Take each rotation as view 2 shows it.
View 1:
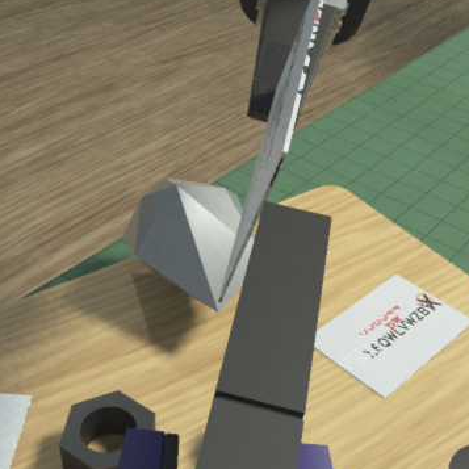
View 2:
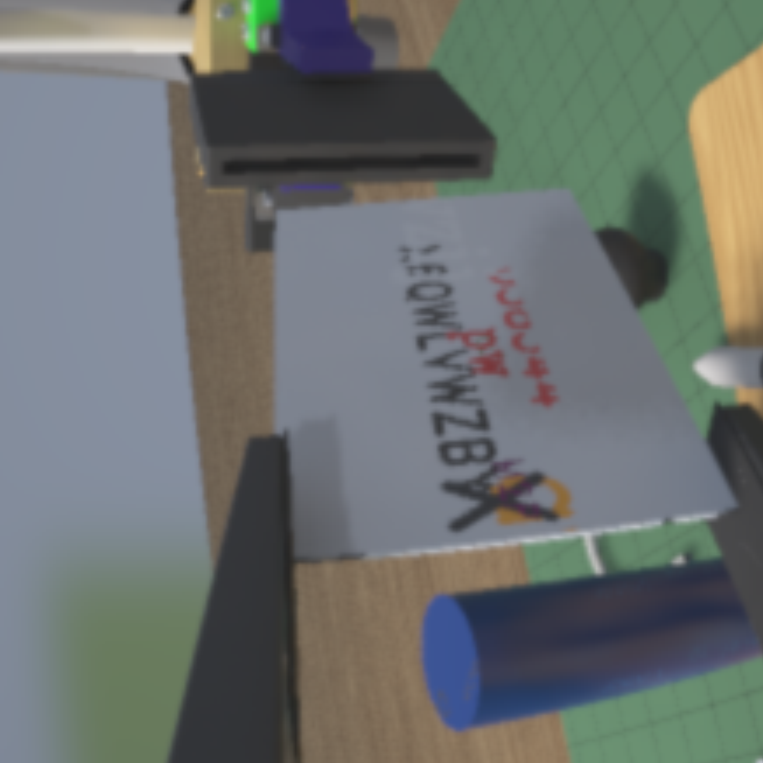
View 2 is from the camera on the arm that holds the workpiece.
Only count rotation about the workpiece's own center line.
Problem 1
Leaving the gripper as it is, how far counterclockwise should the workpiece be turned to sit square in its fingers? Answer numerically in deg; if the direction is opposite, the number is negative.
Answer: -3
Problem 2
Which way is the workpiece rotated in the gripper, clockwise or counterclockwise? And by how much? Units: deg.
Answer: Counterclockwise, 3°
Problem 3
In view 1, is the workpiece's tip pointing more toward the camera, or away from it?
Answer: Toward
